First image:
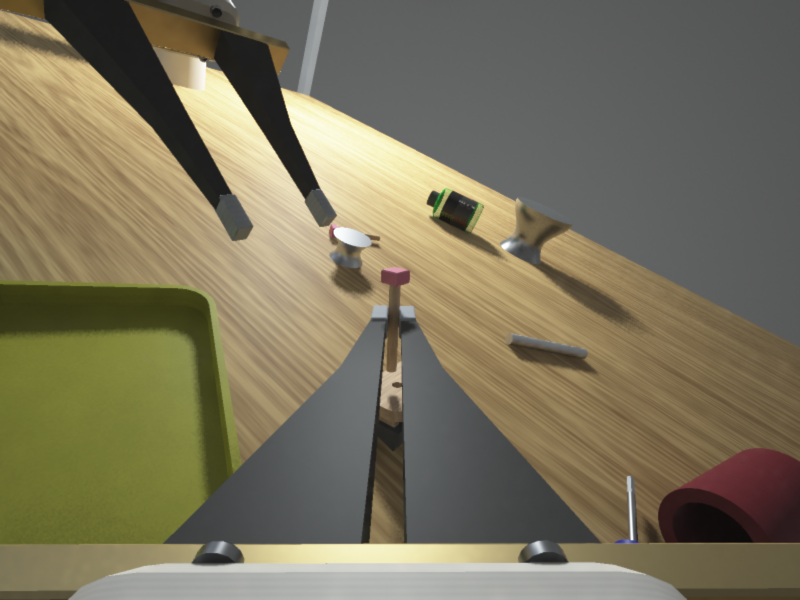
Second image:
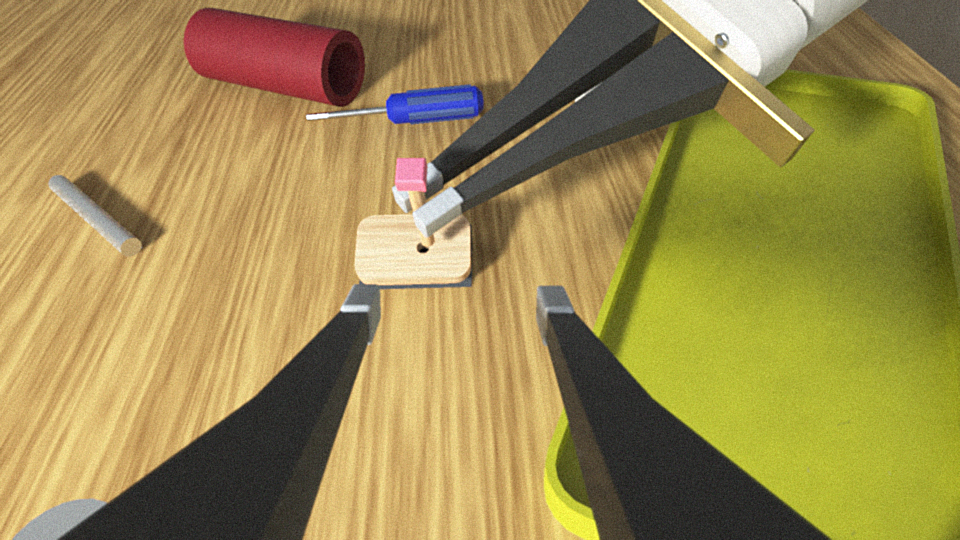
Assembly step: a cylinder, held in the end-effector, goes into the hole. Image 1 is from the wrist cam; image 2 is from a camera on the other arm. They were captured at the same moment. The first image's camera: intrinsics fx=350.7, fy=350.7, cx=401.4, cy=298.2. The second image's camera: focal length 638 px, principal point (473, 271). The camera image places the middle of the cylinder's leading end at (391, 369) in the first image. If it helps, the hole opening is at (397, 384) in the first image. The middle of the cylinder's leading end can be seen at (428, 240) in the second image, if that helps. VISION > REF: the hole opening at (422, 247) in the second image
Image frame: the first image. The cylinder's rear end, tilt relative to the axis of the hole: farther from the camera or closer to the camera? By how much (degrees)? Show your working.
If it were straight, the cylinder would be seen about 61° from end-on
It's seen about 61° from end-on
Its rear end leans 61 - 61 = 0°
Answer: 0°
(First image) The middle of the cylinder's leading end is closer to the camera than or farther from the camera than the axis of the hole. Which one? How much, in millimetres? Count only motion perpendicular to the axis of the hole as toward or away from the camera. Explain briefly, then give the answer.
The first image: tip at (391, 369), hole at (397, 384)
The second image: tip at (428, 240), hole at (422, 247)
Let g be the gap along the axis, d the offset away from the first image's camera, and s the offset to the right in the first image
s ≈ -2.8 mm
In the first image it looks 6.0 mm out along the axis: 0.85 g + 0.52 d + 0.01 s = 6.0
In the second image it looks 2.3 mm across the axis (right is positive): -0.93 d - 0.36 s = 2.3
Solving: g = 7.9 mm, d = -1.4 mm
Answer: 1.4 mm closer
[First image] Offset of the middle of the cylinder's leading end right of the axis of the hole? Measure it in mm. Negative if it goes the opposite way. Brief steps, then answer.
Tip at (391, 369), hole at (397, 384)
Gap along the axis ≈ 7.9 mm
Pushed straight in, it lands at (390, 386)
Its miss has a component of 6.6 px left
Scale that way ≈ 2.35 px/mm
Offset = 6.6 / 2.35 = 2.8 mm
Answer: -2.8
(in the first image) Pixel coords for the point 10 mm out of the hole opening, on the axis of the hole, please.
(398, 364)
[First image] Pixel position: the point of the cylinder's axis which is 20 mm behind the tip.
(393, 325)
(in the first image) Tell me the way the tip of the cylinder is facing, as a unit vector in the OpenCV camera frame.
[-0.05, 0.95, 0.31]
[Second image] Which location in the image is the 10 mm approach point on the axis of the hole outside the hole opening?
(419, 234)
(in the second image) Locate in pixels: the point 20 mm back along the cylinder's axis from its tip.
(420, 211)
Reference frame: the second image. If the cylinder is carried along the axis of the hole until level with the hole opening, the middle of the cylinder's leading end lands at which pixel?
(430, 251)
